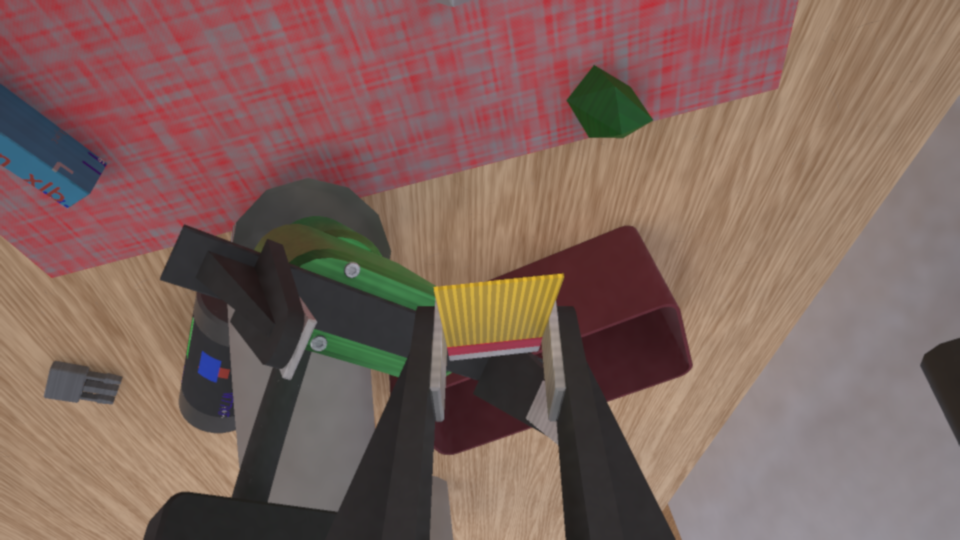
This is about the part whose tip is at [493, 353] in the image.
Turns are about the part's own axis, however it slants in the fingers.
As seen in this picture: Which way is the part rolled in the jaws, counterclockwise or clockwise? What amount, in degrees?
6° counterclockwise

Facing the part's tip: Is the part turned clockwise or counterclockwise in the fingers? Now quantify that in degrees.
6° clockwise
